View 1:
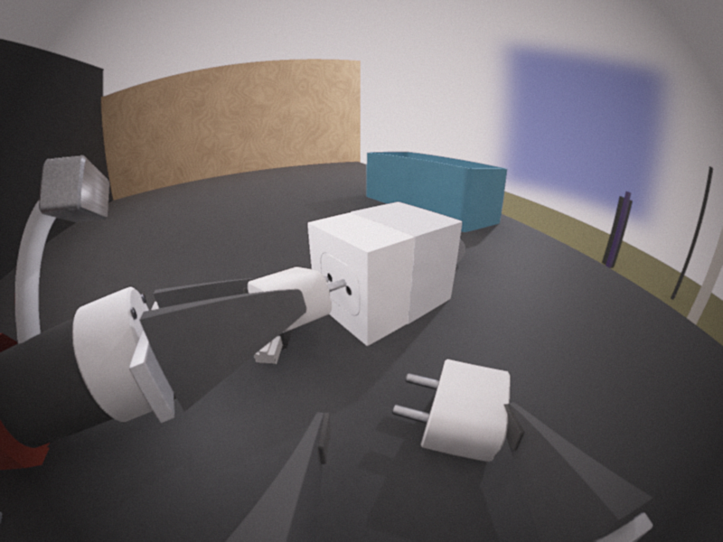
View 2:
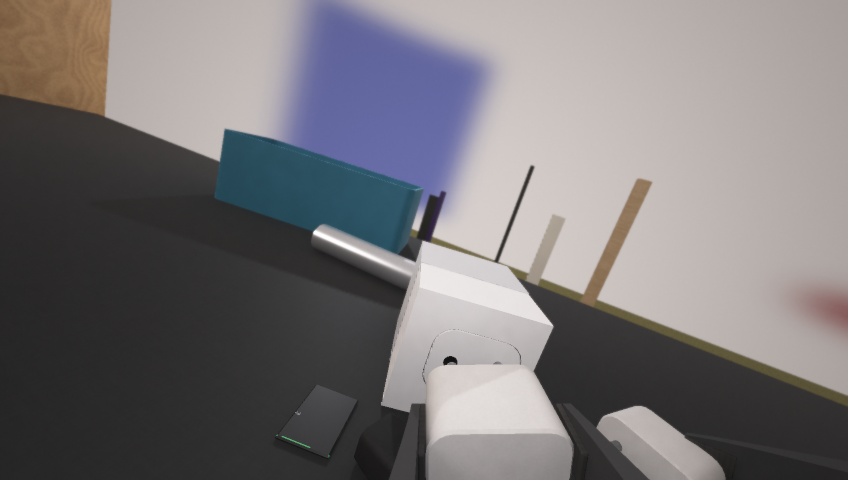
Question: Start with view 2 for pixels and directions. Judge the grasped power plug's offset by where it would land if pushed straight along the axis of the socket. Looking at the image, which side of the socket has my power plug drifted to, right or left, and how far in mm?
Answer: Right, 1 mm
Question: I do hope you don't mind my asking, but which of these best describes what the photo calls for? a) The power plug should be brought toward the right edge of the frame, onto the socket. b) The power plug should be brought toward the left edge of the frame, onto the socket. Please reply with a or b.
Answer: b
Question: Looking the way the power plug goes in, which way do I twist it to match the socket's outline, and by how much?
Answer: Clockwise, 17.4°
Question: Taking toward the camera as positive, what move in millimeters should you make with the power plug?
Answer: -2 mm
